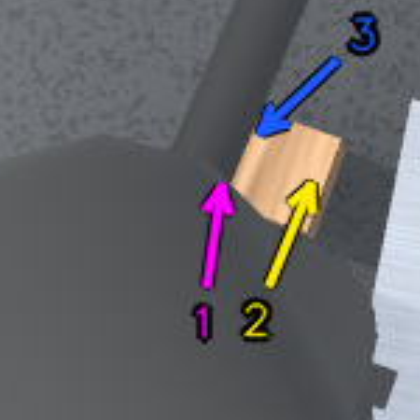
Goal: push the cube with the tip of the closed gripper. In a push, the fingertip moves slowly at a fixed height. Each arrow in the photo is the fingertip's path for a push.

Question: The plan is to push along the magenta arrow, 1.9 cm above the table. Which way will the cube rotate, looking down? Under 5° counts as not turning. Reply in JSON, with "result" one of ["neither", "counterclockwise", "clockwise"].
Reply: {"result": "clockwise"}
